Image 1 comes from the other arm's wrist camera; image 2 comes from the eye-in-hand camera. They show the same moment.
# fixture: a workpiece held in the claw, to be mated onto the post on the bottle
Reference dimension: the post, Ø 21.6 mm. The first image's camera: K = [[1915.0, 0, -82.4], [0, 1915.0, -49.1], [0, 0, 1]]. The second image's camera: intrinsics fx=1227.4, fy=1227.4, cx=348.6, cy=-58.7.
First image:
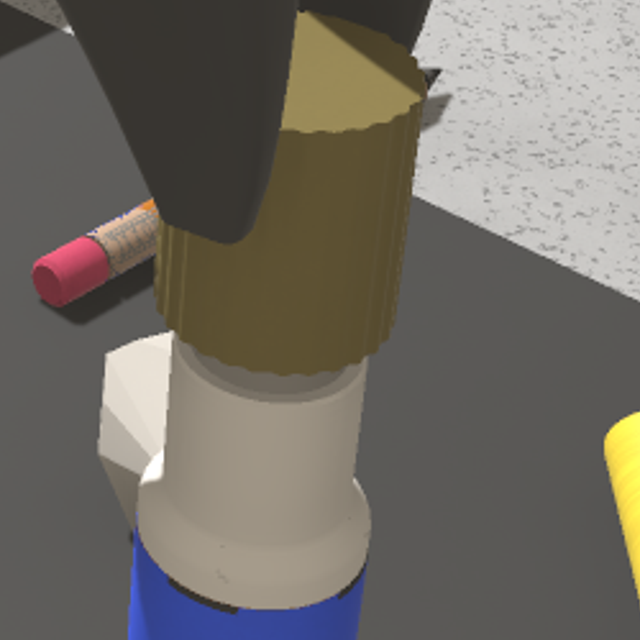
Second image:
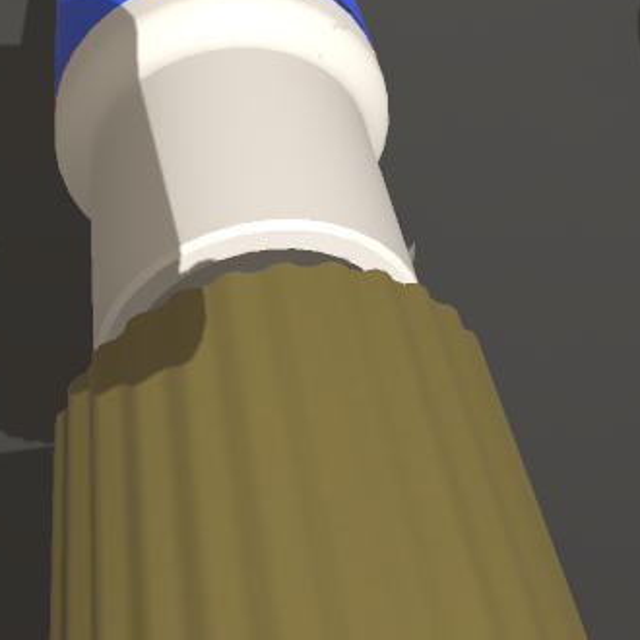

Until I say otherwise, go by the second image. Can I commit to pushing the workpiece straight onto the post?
Yes. It's lined up and straight, so guide it straight on.
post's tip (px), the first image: [269, 344]
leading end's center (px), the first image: [273, 301]
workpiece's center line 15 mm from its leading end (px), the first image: [284, 185]
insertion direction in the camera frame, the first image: [0.00, 0.90, 0.43]
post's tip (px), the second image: [265, 353]
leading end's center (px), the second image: [277, 426]
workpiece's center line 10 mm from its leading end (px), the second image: [303, 579]
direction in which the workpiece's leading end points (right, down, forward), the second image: [-0.19, -0.48, 0.86]
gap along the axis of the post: 5.8 mm
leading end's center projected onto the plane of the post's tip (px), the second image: [264, 352]
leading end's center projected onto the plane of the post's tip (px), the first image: [269, 344]
